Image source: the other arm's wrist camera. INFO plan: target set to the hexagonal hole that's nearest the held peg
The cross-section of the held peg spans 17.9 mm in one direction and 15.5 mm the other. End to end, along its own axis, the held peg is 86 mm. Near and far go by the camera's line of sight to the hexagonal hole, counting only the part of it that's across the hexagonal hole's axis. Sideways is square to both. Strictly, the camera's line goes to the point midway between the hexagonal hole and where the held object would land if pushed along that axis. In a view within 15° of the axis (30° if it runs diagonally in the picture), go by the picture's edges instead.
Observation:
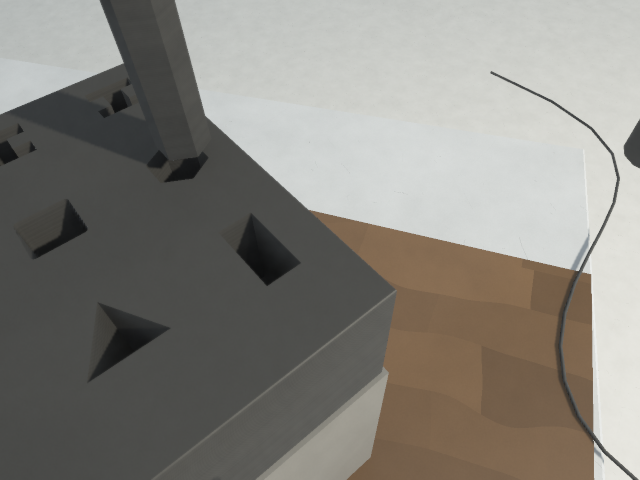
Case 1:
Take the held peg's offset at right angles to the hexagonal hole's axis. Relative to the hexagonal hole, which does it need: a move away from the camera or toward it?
toward

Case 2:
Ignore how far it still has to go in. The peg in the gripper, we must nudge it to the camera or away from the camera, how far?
To the camera, 0.9 mm.

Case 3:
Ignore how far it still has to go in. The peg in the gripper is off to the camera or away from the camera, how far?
Away from the camera, 0.9 mm.

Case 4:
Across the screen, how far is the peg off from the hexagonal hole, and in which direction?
3.9 mm to the right

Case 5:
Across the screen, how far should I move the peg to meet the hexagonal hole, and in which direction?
3.9 mm to the left

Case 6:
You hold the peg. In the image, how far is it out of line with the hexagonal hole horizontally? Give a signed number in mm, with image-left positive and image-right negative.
-3.9 mm
